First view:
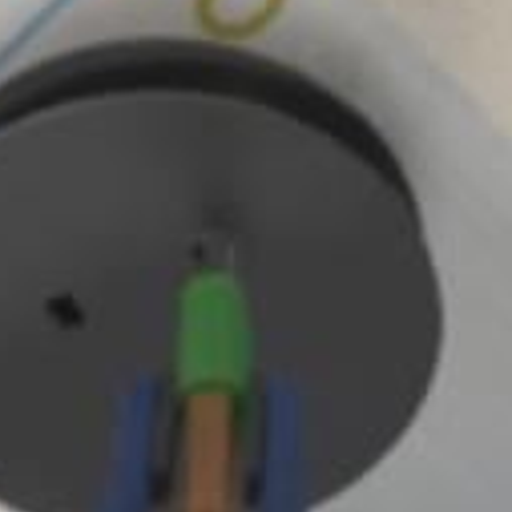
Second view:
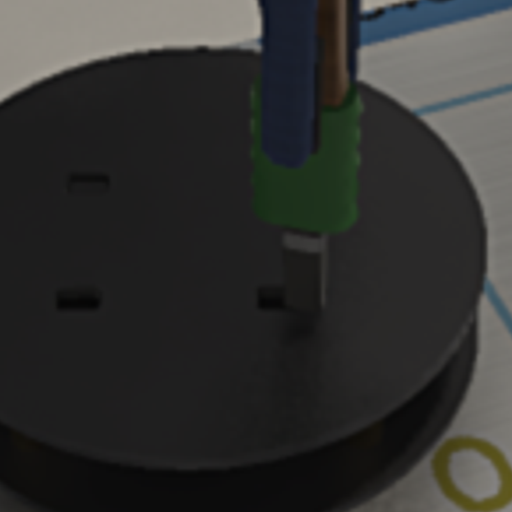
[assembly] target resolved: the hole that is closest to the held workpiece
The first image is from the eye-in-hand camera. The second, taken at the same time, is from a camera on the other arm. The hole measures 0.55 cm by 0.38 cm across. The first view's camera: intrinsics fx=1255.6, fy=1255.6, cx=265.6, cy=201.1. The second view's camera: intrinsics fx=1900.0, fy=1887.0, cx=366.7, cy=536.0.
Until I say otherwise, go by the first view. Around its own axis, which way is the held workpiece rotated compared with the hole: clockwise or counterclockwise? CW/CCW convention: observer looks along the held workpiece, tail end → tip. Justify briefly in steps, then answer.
Across its tip, its midline runs from [206, 243] to [230, 241]
Matched to the hole, that would run from [207, 246] to [230, 238]
So it's rolled about 15° clockwise
Answer: clockwise

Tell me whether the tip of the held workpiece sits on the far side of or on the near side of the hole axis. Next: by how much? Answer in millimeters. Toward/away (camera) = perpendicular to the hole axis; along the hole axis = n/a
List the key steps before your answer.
The first view: tip at [218, 242], hole at [212, 260]
The second view: tip at [304, 301], hole at [277, 298]
Let g be the gap along the axis, d the offset away from the first view's camera, and s the offset to the right in the first view
s ≈ 0.9 mm
In the first view it looks -2.2 mm out along the axis: 0.57 g + 0.82 d = -2.2
In the second view it looks 3.4 mm across the axis (right is positive): -0.92 d - 0.39 s = 3.4
Solving: g = 2.0 mm, d = -4.1 mm
Answer: 4.1 mm to the near side

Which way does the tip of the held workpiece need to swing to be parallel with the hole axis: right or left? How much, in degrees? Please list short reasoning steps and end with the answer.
Tip at [218, 242]
30 mm back along its center line: [215, 403]
If it were straight, that would be at [222, 401]
The difference has a component of 7.2 px left
At about 9.51 px/mm, that's 7.2 / 9.51 = 0.8 mm
Its tail end leans asin(0.8 / 30) = 2° that way, so its tip points right
Answer: 2° left
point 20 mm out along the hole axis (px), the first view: [213, 359]
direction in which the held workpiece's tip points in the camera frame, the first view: [-0.02, -0.54, 0.84]
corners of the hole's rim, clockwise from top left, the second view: [255, 287], [299, 287], [299, 309], [255, 309]
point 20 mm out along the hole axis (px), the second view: [275, 179]
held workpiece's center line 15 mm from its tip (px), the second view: [305, 210]
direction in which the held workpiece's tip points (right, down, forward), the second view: [-0.03, 0.62, 0.79]
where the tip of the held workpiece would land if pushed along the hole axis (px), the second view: [304, 311]
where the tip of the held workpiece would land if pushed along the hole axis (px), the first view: [218, 234]

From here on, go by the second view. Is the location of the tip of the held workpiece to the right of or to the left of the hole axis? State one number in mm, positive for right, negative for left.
3.4

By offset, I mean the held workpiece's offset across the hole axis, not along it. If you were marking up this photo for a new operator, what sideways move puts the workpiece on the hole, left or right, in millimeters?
Left, 3.4 mm
